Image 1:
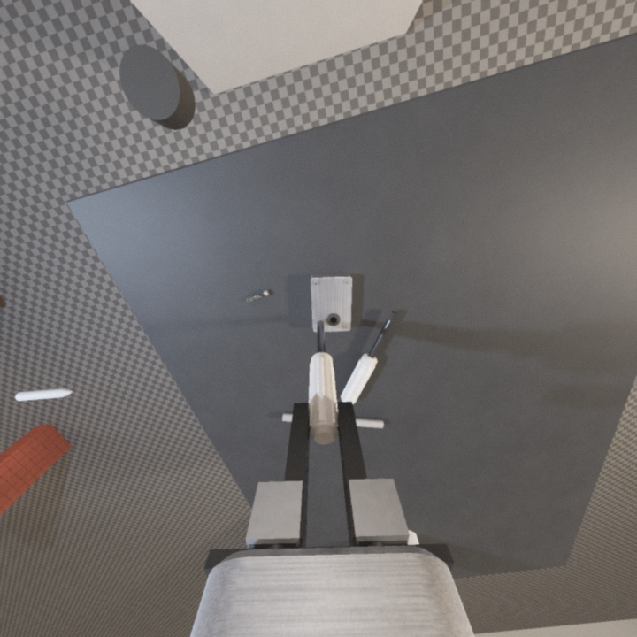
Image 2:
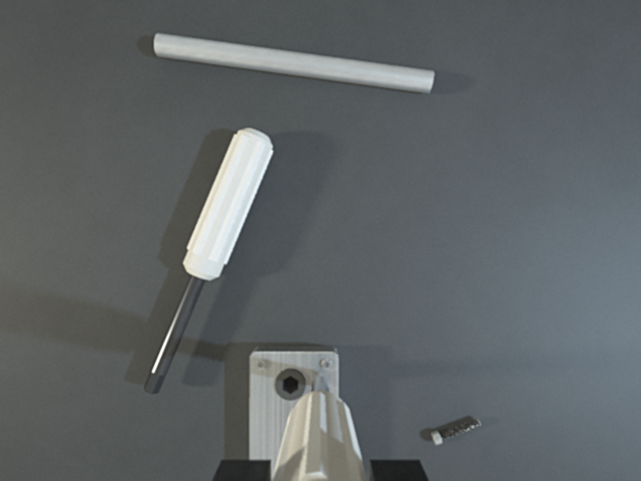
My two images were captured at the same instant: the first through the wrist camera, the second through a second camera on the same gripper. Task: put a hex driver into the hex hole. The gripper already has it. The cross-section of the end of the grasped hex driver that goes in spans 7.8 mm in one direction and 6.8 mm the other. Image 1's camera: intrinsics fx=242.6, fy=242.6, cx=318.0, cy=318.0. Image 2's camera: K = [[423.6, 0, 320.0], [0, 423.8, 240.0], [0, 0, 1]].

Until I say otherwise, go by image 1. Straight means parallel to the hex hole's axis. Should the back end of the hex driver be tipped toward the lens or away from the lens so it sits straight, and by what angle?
Toward the lens, 6°

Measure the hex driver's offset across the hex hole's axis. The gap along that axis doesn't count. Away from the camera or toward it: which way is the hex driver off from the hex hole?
away

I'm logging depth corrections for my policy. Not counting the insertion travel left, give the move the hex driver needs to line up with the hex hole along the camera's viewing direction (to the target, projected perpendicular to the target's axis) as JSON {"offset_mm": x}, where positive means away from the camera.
{"offset_mm": -1}

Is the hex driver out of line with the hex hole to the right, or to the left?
left

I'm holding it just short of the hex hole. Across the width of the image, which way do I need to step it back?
To the right.
